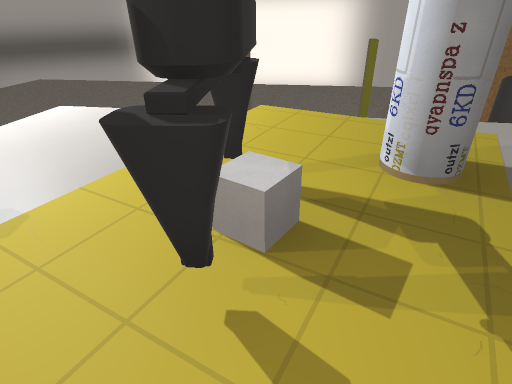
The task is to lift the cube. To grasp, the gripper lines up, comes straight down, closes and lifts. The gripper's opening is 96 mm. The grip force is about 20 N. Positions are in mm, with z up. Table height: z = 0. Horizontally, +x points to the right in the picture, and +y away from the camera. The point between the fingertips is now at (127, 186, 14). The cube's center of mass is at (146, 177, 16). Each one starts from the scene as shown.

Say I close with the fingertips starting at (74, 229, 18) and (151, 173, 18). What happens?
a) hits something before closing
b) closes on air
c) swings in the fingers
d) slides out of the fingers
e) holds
a

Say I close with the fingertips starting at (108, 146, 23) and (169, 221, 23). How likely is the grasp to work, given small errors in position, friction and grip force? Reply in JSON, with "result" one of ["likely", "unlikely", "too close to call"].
{"result": "likely"}

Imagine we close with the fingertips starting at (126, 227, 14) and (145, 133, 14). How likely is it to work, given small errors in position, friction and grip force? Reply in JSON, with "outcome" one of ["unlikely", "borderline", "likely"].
{"outcome": "unlikely"}
